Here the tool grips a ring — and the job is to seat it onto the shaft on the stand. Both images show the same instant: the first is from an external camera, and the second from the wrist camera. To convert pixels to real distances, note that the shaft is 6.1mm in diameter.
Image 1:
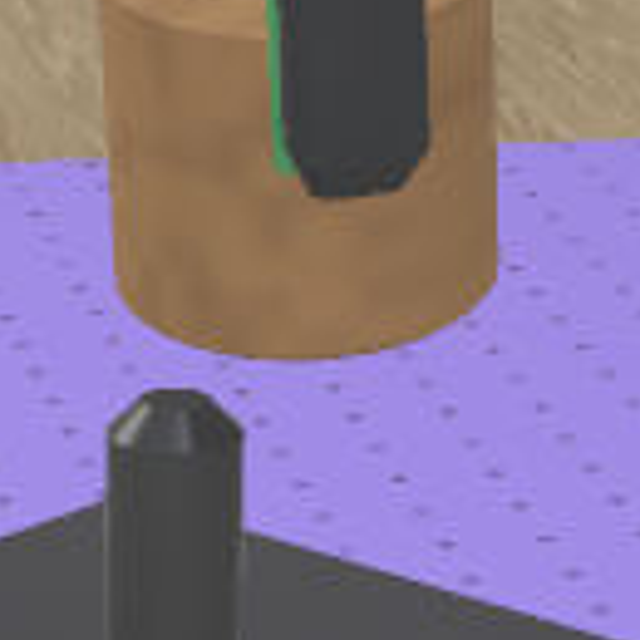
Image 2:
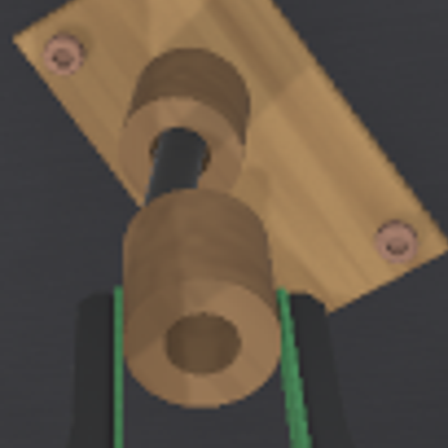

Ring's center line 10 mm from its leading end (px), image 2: x=200, y=310

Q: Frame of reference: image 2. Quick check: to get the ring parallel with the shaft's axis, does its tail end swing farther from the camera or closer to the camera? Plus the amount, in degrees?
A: 4° closer

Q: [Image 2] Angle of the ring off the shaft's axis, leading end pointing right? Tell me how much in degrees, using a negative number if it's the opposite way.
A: -10

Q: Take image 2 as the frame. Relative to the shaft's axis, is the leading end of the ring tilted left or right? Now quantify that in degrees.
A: 10° left
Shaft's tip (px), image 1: x=175, y=399
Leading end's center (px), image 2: x=195, y=247

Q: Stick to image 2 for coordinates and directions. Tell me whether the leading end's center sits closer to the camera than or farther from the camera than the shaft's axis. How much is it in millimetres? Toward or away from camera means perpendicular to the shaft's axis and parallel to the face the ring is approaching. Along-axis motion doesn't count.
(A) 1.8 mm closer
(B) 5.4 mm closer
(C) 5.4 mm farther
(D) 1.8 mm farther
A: B
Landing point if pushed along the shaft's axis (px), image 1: x=304, y=428
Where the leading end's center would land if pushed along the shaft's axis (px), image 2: x=202, y=213
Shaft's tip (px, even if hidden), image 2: x=159, y=244
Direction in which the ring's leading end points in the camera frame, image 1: [0.01, 0.90, 0.44]
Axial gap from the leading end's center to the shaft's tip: 6.9 mm
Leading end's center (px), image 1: x=307, y=275
